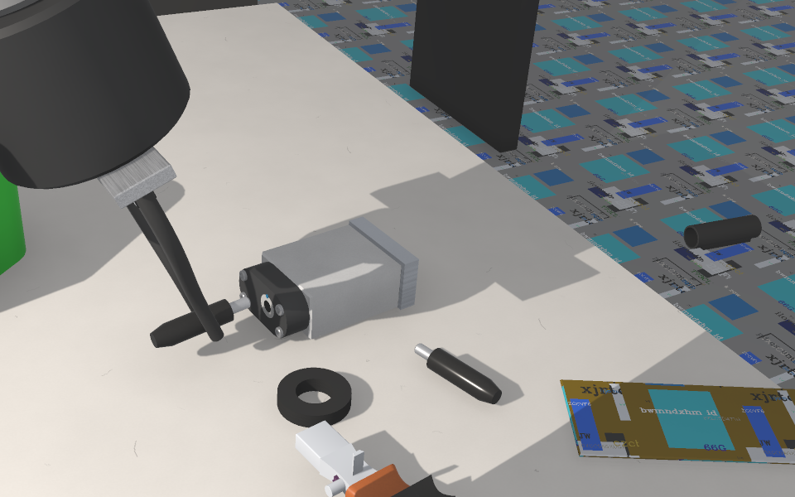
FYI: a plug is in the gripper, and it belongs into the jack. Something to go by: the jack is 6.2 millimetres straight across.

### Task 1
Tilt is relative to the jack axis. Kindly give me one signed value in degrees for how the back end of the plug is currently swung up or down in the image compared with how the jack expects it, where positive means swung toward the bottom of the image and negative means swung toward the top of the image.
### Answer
+3°

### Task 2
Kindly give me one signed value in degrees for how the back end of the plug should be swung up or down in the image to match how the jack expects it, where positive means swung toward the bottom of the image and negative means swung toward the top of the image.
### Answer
-3°

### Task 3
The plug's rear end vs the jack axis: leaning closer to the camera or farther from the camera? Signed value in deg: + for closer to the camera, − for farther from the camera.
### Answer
-4

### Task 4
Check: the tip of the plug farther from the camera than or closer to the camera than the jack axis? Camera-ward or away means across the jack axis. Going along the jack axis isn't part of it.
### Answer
closer

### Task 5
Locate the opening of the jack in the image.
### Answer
(267, 306)

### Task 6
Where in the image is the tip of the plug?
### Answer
(248, 301)

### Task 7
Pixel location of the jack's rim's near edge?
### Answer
(270, 305)

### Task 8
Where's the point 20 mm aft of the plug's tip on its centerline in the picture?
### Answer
(210, 317)

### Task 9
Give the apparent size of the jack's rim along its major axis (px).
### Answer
13

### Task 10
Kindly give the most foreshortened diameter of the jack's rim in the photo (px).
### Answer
5

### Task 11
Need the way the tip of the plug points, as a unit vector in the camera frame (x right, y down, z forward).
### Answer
[0.81, -0.34, 0.48]

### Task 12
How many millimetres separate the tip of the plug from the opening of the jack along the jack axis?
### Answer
10.1 mm

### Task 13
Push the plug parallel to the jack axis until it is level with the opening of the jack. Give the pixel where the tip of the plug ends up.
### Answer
(267, 295)

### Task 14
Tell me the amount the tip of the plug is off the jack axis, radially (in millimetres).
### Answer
6.4
